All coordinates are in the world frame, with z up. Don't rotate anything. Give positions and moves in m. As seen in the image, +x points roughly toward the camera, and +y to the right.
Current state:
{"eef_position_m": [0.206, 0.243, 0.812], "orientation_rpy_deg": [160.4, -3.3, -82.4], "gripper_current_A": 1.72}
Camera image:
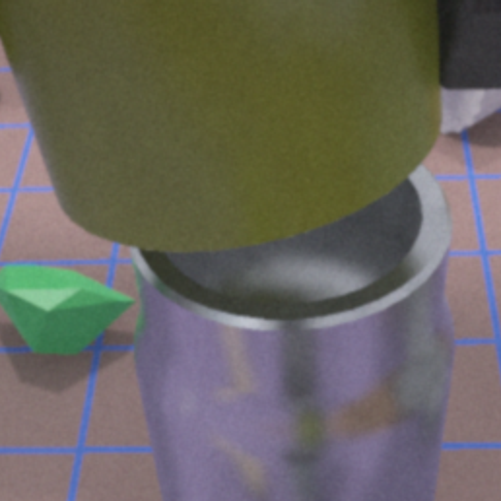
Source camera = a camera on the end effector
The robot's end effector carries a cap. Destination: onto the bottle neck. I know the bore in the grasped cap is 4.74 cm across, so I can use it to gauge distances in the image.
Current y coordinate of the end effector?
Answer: 0.243
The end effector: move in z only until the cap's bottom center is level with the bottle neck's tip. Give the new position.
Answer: [0.206, 0.243, 0.800]
